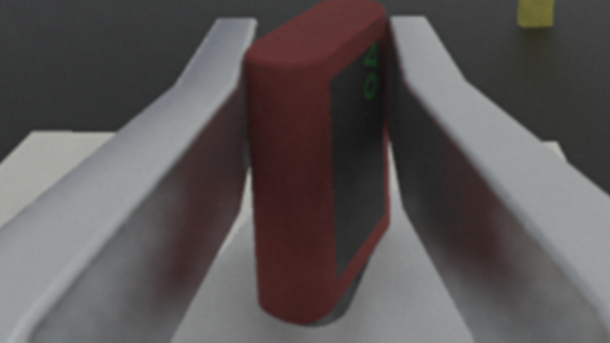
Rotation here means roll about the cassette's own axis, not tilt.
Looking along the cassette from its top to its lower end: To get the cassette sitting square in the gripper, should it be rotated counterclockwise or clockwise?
Counterclockwise
